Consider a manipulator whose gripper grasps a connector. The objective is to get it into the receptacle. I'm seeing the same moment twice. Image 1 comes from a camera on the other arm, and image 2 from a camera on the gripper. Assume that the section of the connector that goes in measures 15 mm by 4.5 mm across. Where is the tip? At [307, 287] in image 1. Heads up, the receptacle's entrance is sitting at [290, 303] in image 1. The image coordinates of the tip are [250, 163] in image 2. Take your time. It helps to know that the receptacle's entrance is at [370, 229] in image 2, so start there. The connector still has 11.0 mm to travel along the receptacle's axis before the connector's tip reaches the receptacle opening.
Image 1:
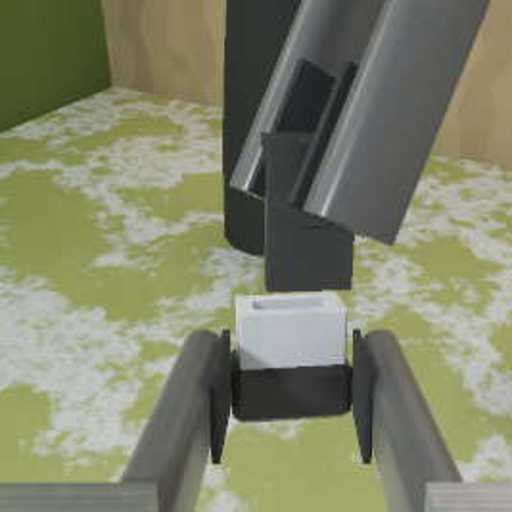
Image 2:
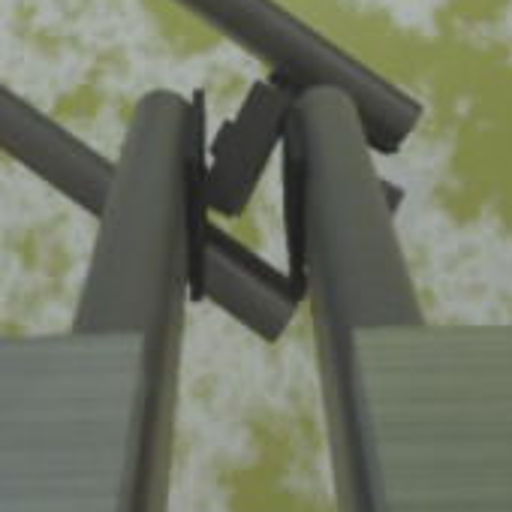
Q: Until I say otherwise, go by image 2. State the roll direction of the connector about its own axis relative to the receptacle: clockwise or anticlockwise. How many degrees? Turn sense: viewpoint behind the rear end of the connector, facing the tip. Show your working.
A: Across its tip, its midline runs from [226, 210] to [273, 118]
Matched to the receptacle, that would run from [227, 211] to [272, 117]
So it's rolled about 1° clockwise
=> Clockwise, 1 degree
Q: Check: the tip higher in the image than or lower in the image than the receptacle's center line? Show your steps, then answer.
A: Tip at [250, 163], receptacle at [370, 229]
Gap along the axis ≈ 11.0 mm
Pushed straight in, it lands at [248, 167]
Its miss has a component of 62.1 px toward the top of the picture
Scale that way ≈ 6.61 px/mm
Offset = 62.1 / 6.61 = 9.4 mm
=> Higher
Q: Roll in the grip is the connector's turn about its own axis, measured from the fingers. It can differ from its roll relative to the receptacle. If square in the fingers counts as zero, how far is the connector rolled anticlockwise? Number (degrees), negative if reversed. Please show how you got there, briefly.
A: Across its tip, its midline runs from [226, 210] to [273, 118]
Square in the fingers, that would run from [251, 216] to [249, 112]
So it's rolled about 29° clockwise
=> -29
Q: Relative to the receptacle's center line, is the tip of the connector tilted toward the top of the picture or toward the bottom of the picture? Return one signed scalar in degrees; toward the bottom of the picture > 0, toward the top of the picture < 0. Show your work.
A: Tip at [250, 163]
20 mm back along its center line: [245, 152]
If it were straight, that would be at [254, 156]
The difference has a component of 4.5 px toward the top of the picture
At about 7.95 px/mm, that's 4.5 / 7.95 = 0.6 mm
Its rear end leans asin(0.6 / 20) = 2° that way, so its tip points toward the bottom of the picture
=> 2
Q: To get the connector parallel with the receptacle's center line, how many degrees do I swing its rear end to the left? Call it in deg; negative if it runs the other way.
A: -3
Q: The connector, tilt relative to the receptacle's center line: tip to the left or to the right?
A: Right
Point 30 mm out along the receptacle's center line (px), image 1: [291, 161]
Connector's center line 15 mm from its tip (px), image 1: [310, 204]
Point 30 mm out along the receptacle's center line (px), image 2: [403, 232]
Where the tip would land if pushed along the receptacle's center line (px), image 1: [306, 344]
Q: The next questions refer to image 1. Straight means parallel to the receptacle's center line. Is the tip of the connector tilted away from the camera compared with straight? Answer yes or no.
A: yes
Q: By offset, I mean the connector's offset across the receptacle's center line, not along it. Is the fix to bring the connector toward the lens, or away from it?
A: Away from the lens, 20.9 mm.
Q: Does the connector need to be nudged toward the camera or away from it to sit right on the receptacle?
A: Away from it
